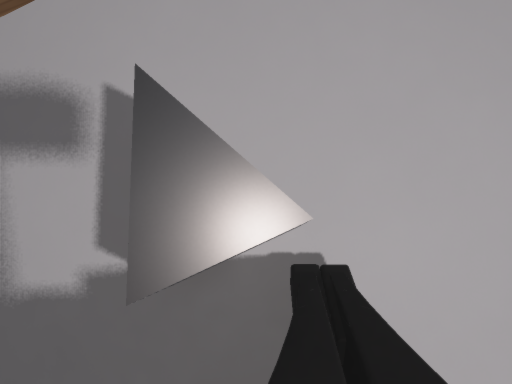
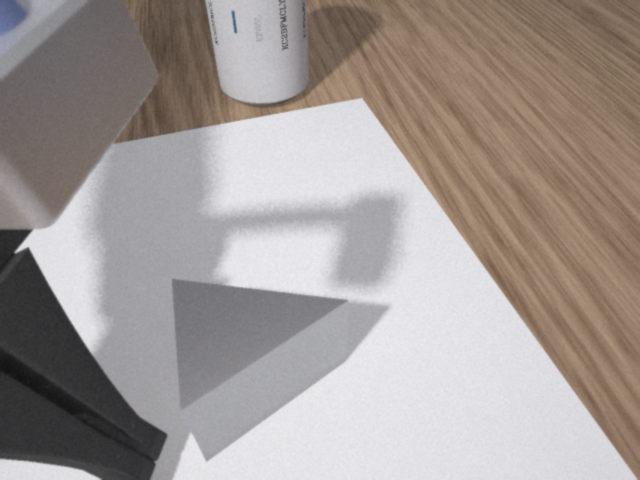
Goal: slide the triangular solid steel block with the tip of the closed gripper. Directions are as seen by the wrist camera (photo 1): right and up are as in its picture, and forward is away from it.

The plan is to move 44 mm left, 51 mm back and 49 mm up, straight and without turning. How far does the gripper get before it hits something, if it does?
About 18 mm
